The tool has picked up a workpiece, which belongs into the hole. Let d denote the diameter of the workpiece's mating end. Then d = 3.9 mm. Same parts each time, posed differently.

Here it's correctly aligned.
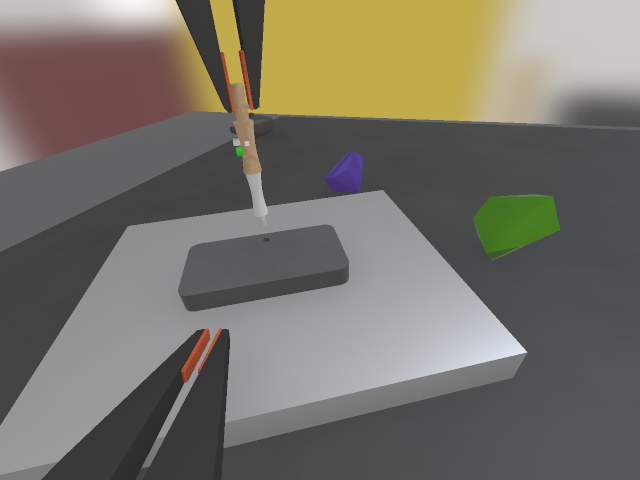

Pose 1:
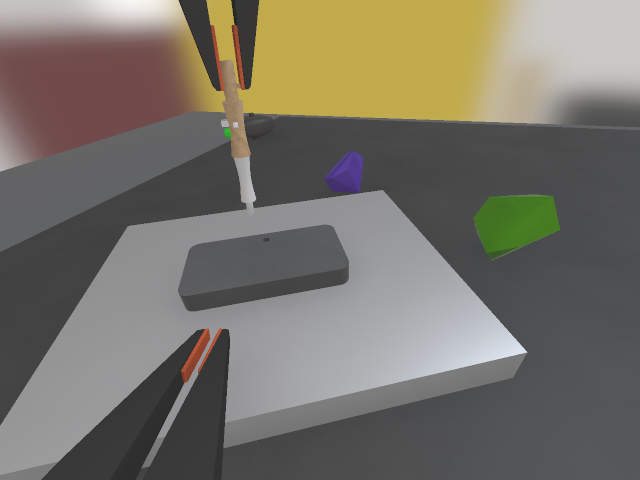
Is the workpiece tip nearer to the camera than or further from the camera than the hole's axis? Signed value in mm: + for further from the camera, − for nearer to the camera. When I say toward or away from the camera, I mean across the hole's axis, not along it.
+1.6
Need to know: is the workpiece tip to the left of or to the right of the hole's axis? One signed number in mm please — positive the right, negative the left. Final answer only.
-5.7
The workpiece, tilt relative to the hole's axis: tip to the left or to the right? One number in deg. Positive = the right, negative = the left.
-2.4
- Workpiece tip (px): [251, 214]
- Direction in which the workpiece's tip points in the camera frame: [0.01, 0.82, 0.57]

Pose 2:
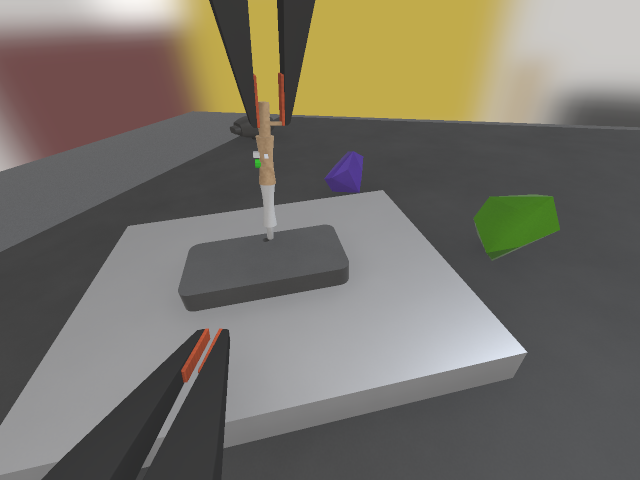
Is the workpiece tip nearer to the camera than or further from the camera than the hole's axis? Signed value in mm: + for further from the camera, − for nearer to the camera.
+0.2
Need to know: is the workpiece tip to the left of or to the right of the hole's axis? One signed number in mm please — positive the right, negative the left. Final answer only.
+2.9
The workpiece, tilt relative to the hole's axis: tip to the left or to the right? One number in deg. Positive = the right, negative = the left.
-6.3
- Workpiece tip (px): [270, 238]
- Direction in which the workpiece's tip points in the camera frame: [-0.03, 0.88, 0.47]

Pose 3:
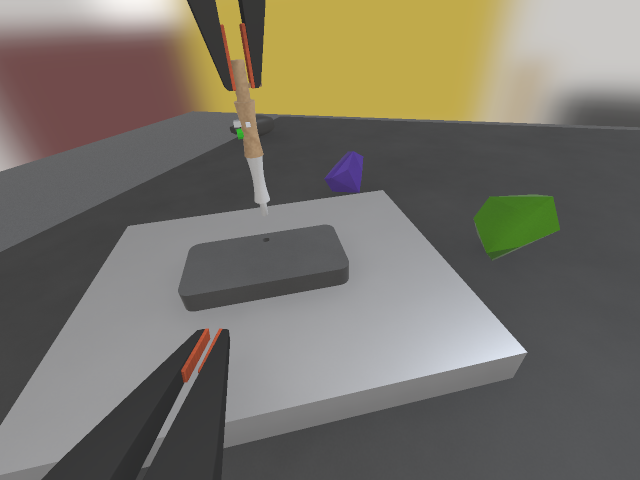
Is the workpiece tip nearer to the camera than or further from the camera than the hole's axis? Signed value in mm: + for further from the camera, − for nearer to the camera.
-2.4
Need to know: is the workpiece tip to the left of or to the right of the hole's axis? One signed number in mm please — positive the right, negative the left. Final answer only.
+2.2
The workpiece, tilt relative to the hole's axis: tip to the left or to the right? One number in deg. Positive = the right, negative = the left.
0.0
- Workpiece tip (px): [265, 214]
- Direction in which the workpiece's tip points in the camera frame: [0.05, 0.82, 0.57]

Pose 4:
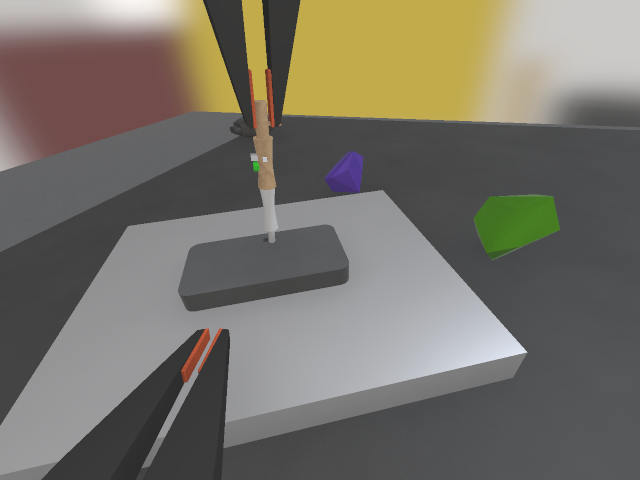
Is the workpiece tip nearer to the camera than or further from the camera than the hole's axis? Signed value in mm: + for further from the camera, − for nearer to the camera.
-7.0
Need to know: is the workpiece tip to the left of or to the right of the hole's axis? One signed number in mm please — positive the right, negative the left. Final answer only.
+3.4
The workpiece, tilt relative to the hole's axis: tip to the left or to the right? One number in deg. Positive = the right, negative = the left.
-4.2
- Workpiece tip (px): [272, 241]
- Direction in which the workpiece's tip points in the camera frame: [-0.01, 0.84, 0.55]

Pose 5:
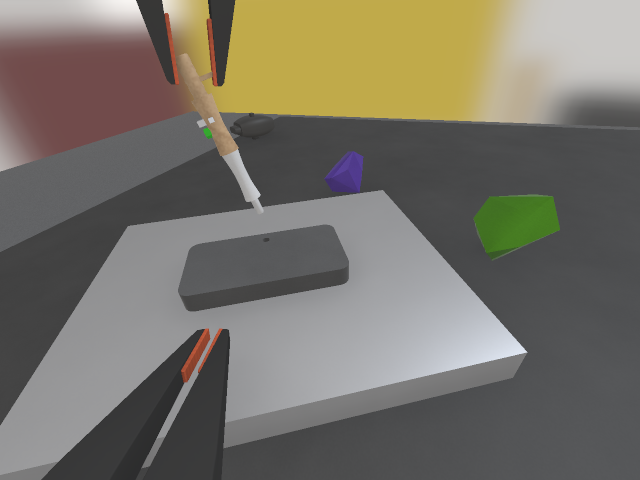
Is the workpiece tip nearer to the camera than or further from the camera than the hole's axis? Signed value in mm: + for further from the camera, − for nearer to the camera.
-10.0
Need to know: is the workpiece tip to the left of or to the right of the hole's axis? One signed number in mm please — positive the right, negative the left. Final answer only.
0.0
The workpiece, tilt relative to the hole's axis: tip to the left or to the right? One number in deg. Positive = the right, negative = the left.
+15.1
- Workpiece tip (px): [260, 212]
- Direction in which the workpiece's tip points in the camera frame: [0.33, 0.79, 0.52]

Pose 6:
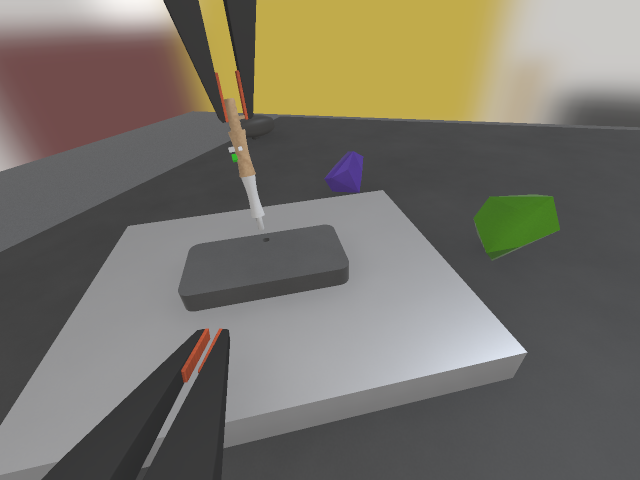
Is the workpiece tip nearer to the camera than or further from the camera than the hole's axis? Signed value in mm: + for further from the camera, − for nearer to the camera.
+10.3
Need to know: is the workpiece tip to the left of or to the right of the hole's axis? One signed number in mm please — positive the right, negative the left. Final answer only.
-1.5
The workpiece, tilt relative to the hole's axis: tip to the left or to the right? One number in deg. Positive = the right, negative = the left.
+2.9
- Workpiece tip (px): [261, 229]
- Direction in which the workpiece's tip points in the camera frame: [0.15, 0.90, 0.40]

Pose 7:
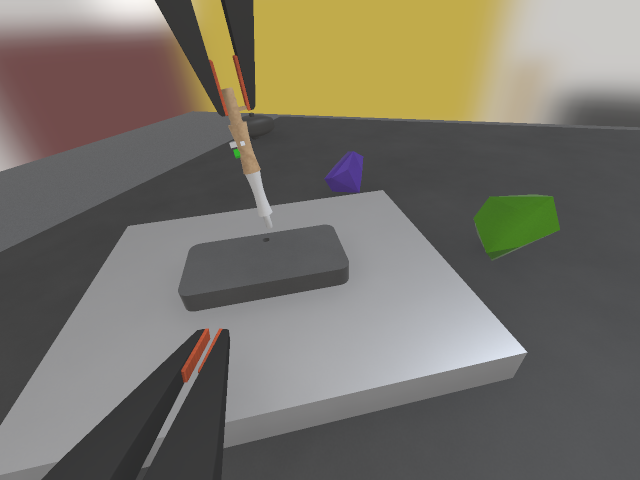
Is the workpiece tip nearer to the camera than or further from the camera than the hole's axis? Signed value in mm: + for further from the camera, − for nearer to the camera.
+0.4
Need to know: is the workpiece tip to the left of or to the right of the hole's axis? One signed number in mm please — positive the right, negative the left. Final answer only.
+3.6
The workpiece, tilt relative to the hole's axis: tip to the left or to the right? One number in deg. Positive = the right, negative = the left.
+6.6
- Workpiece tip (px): [269, 227]
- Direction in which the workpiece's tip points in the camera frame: [0.20, 0.86, 0.46]
